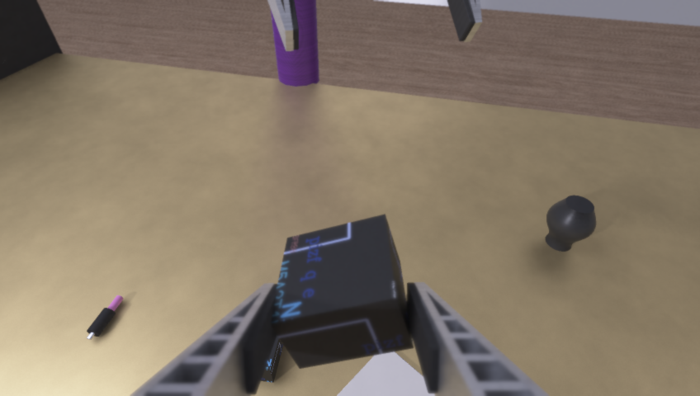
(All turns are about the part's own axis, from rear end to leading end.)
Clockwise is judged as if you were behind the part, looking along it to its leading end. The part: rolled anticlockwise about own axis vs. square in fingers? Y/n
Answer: yes

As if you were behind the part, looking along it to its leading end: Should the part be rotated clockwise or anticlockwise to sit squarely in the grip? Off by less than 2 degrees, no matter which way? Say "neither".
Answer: clockwise

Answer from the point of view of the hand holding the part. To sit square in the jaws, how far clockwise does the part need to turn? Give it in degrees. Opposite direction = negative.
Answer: 16
